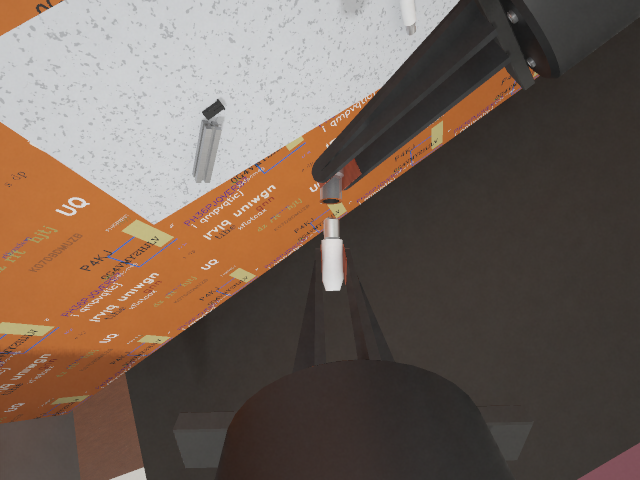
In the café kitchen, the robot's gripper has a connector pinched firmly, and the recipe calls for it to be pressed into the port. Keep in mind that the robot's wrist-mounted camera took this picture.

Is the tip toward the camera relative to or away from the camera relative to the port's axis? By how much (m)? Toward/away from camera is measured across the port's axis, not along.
Can't tell exactly from this view: somewhere between 0.0060 m toward and 0.0040 m away. I'd look again from closer, or from another side.
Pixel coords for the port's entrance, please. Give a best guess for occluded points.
(330, 201)
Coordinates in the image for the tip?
(331, 218)
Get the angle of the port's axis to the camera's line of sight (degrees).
74°
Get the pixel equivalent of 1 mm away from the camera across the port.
0.4
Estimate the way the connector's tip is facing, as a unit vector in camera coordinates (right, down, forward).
[-0.02, -0.99, 0.15]
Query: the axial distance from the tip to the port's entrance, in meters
0.0112 m
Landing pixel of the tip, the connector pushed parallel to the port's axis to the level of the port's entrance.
(330, 201)
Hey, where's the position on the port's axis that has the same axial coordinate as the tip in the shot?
(331, 218)
